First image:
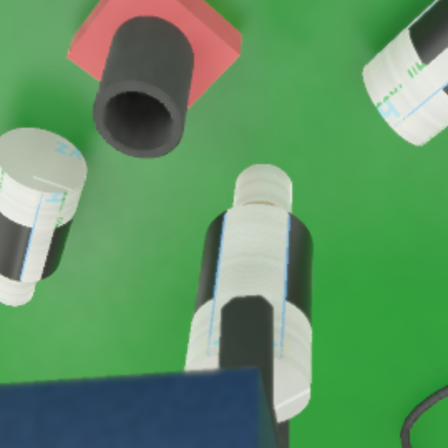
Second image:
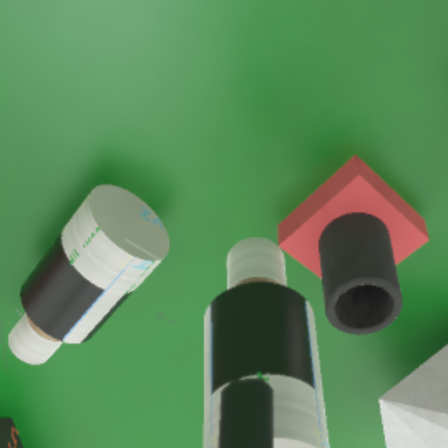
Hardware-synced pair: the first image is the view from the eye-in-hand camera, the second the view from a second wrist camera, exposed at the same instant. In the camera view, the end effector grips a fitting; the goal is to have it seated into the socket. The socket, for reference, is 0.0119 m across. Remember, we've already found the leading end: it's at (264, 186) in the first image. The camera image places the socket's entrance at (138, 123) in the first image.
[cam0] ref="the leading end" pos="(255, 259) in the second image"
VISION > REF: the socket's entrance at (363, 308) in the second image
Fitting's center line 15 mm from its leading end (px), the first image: (259, 241)
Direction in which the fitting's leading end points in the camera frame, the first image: [0.04, -0.80, 0.59]
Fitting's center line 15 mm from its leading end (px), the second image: (258, 317)
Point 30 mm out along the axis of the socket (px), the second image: (381, 426)
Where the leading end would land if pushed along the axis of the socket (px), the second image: (255, 258)
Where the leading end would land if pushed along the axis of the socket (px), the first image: (264, 185)
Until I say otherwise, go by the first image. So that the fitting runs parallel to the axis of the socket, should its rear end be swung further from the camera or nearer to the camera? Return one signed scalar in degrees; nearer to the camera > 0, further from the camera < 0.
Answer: -1
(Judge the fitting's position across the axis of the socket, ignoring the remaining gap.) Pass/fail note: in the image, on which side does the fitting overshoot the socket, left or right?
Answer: Right
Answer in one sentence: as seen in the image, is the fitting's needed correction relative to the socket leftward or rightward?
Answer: Its needed correction is leftward.
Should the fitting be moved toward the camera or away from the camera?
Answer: toward the camera
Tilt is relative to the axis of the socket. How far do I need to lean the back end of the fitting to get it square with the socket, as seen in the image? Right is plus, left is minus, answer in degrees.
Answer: 2°
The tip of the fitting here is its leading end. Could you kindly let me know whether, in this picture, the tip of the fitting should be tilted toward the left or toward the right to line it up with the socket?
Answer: The tip should be tilted toward the left.
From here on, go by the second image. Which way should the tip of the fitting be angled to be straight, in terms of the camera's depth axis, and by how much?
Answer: Away from the camera, 2°
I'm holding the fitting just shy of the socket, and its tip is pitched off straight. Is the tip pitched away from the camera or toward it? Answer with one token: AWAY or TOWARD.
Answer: TOWARD
